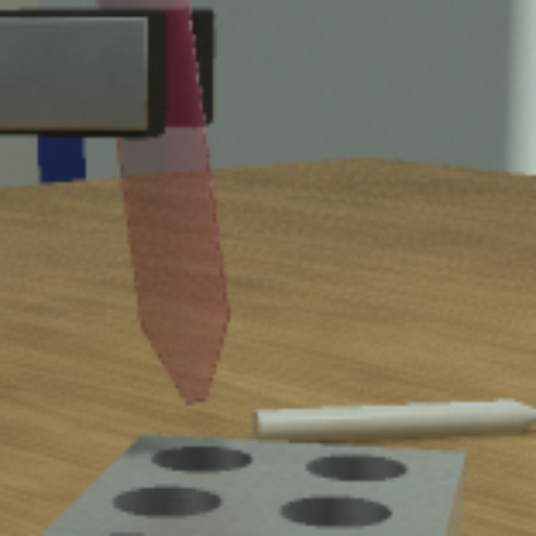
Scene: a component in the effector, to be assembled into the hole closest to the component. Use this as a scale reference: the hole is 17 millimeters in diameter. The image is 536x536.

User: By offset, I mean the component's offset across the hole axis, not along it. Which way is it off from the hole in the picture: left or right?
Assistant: Left
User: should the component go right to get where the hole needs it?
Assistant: yes
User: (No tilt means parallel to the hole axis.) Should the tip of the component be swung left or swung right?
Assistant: It should be swung left.
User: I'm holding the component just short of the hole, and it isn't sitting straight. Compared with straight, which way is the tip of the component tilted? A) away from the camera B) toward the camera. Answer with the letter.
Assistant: B
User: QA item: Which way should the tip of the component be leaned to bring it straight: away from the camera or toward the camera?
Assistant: The tip should be leaned 7.9° away from the camera.
